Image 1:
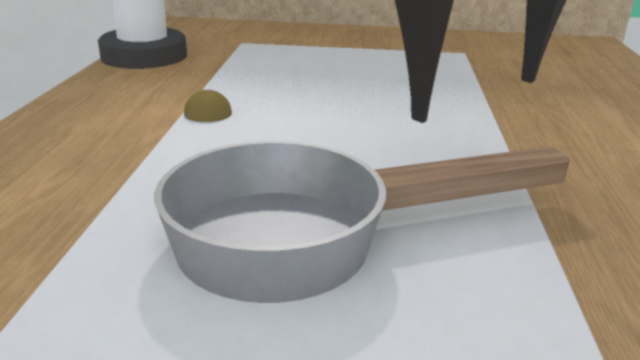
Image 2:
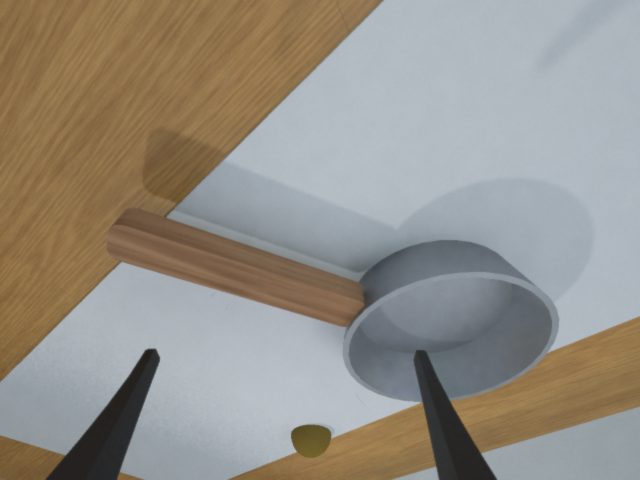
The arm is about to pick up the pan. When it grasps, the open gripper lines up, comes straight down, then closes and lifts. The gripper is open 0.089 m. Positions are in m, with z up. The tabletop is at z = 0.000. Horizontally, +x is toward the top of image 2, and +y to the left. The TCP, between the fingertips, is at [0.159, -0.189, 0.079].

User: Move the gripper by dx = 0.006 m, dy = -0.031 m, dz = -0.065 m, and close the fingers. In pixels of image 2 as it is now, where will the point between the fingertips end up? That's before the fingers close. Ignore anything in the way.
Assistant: [358, 230]

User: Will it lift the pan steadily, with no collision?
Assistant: No.

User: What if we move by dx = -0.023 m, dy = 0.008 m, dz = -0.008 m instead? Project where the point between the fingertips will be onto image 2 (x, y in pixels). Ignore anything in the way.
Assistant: [272, 370]

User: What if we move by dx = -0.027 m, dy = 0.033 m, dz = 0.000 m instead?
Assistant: [206, 395]

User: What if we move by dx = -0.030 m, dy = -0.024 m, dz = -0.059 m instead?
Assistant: [343, 292]

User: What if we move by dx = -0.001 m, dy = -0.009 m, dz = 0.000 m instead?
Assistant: [311, 356]
